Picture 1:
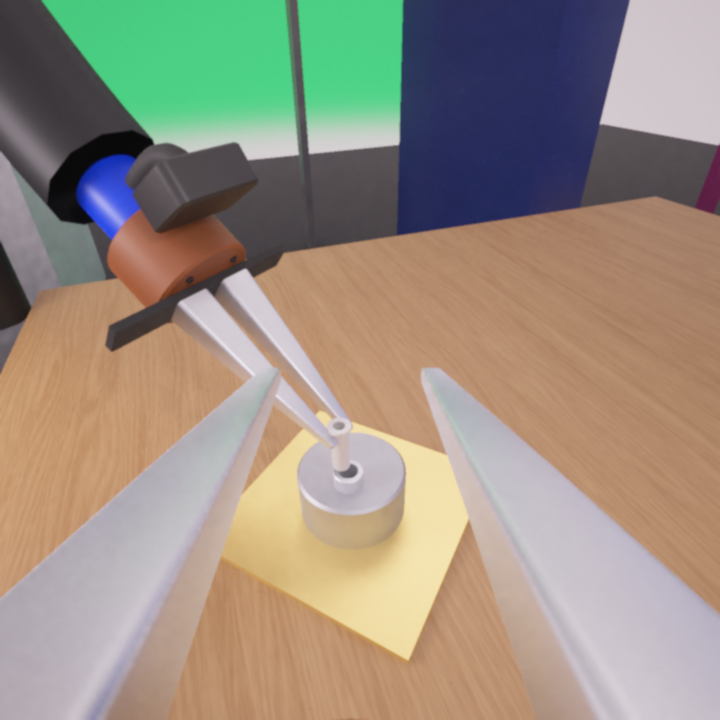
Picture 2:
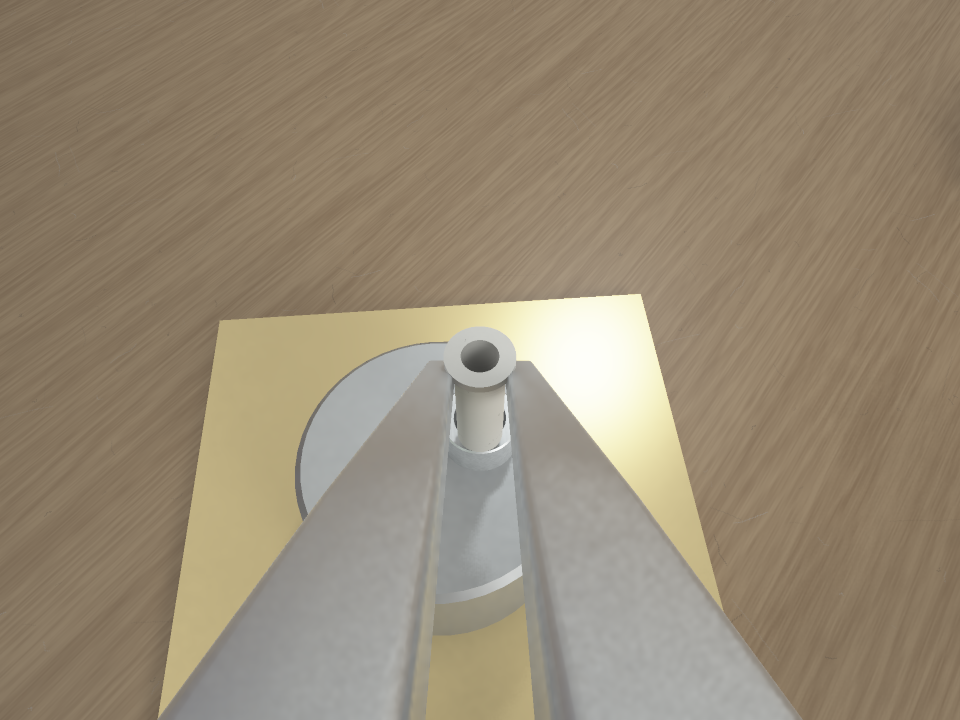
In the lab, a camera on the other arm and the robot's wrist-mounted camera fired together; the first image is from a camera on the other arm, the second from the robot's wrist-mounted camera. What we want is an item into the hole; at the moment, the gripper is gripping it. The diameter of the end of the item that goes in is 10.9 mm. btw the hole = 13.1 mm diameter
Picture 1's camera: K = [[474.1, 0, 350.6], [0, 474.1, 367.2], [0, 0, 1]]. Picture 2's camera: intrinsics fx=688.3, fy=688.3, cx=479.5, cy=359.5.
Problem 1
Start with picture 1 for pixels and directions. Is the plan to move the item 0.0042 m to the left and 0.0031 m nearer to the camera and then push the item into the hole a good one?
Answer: No. That move goes the wrong way. Move the item 0.0042 m to the right and 0.0031 m nearer to the camera. Then slide it straight in.
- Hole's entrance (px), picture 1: (348, 470)
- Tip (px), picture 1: (341, 464)
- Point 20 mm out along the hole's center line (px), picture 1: (347, 448)
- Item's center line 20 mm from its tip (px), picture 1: (340, 442)
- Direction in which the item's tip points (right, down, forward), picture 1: [0.03, 0.82, 0.57]
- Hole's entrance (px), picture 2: (479, 417)
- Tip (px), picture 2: (479, 431)
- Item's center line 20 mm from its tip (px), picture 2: (479, 389)
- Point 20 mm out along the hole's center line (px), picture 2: (479, 375)
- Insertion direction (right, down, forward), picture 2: [0.00, 0.54, 0.84]
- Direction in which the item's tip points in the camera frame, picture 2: [0.00, 0.54, 0.84]
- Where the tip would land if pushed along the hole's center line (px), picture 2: (479, 436)
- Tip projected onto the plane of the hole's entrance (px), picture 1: (341, 467)
